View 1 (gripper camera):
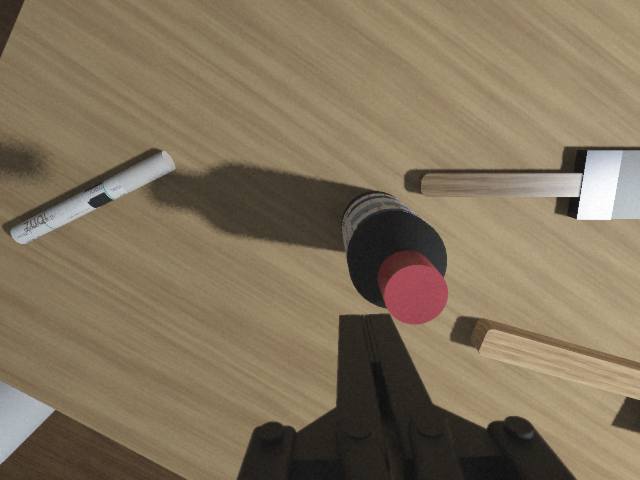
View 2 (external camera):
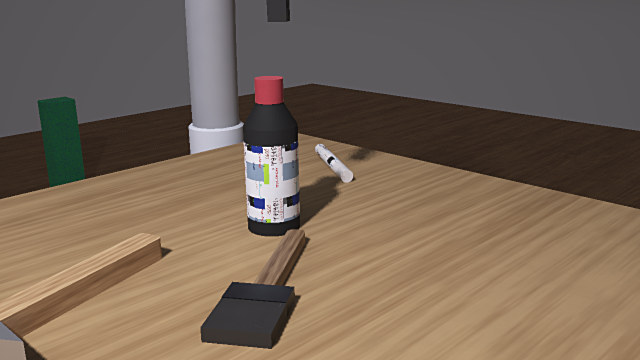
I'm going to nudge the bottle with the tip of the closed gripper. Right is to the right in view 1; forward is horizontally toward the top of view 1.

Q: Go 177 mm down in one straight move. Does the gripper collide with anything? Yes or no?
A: Yes
